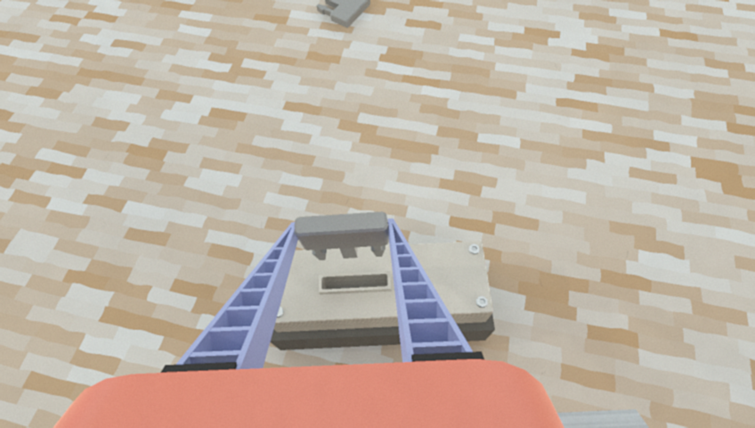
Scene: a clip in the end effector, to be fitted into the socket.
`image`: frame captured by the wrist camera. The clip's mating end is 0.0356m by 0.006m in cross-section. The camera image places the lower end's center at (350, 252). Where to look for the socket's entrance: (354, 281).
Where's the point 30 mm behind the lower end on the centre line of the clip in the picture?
(342, 230)
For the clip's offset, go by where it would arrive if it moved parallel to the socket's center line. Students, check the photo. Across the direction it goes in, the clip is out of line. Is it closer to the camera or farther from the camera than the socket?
Farther
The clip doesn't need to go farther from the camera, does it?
No, it doesn't.
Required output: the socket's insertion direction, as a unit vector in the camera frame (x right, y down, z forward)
[0.03, 0.45, 0.89]
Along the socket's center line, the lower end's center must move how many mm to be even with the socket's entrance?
29 mm
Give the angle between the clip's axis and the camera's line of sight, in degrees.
20°
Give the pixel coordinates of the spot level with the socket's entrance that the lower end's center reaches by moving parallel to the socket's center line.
(355, 272)
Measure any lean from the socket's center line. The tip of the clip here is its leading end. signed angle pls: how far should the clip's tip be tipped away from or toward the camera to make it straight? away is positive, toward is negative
-2°
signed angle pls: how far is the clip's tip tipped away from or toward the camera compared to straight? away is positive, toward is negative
+2°
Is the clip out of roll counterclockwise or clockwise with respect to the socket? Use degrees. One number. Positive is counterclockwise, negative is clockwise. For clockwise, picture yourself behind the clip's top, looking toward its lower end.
0
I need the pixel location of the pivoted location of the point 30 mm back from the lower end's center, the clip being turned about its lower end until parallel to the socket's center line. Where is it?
(344, 227)
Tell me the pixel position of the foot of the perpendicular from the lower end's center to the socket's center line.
(350, 262)
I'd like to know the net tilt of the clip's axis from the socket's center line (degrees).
3°
